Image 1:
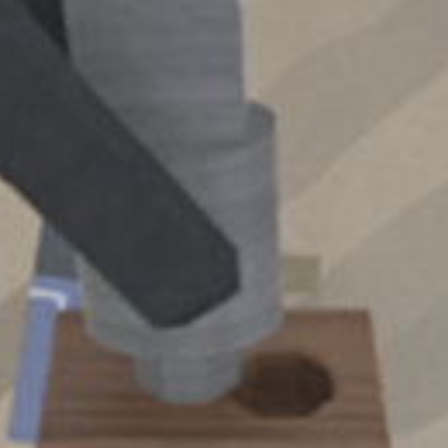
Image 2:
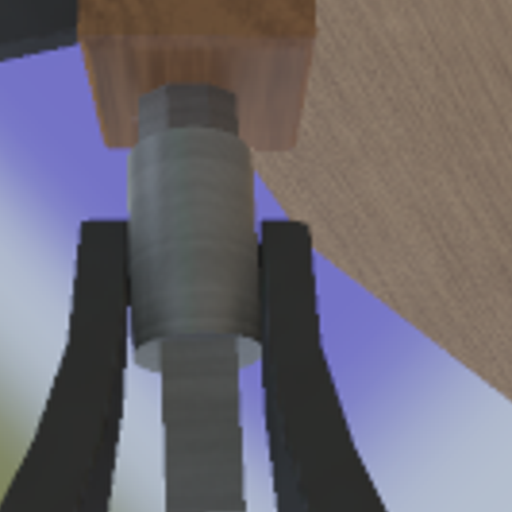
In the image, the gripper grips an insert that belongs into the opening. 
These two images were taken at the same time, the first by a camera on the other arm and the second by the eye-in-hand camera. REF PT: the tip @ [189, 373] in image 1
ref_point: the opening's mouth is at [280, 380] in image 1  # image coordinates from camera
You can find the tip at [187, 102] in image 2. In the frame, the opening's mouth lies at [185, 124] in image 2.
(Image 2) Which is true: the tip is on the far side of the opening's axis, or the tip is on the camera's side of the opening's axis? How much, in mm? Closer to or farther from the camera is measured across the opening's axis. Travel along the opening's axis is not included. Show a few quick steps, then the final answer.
Image 2: tip at [187, 102], opening at [185, 124]
Image 1: tip at [189, 373], opening at [280, 380]
Let g be the gap along the axis, d the offset away from image 2's camera, and s the offset to the right in image 2
s ≈ 0.2 mm
In image 2 it looks -2.1 mm out along the axis: 0.95 g + 0.32 d = -2.1
In image 1 it looks -8.3 mm across the axis (right is positive): 1.0 d - 0.05 s = -8.3
Solving: g = 0.6 mm, d = -8.3 mm
Answer: 8.3 mm to the camera's side
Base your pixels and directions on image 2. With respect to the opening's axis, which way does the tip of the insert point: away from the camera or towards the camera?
Away
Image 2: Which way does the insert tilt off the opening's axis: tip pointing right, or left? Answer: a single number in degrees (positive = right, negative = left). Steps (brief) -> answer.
Tip at [187, 102]
30 mm back along its center line: [200, 418]
If it were straight, that would be at [183, 421]
The difference has a component of 16.7 px right
At about 11.25 px/mm, that's 16.7 / 11.25 = 1.5 mm
Its back end leans asin(1.5 / 30) = 3° that way, so its tip points left
Answer: -3
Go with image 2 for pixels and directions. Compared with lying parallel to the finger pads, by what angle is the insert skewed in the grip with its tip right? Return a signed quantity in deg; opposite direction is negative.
-3
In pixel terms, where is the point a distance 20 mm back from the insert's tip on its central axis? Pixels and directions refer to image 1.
[171, 175]
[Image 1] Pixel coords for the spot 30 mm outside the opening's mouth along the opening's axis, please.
[294, 73]
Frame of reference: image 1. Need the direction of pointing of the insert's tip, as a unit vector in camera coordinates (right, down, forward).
[0.06, 0.77, 0.63]
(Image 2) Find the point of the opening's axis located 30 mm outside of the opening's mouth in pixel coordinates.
[182, 426]
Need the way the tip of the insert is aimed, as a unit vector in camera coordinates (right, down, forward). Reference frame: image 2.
[-0.04, -0.95, 0.31]
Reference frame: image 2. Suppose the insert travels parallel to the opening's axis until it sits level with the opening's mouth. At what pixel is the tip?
[187, 96]
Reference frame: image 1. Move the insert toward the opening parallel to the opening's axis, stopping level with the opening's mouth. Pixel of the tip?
[189, 377]
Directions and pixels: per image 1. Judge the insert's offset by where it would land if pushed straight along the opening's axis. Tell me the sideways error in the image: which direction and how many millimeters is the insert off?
Left, 8.3 mm
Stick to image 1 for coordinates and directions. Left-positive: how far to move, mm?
-8.3 mm
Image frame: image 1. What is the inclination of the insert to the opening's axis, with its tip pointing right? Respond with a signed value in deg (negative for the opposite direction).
4
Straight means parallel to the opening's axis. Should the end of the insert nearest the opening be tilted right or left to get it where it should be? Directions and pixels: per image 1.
left
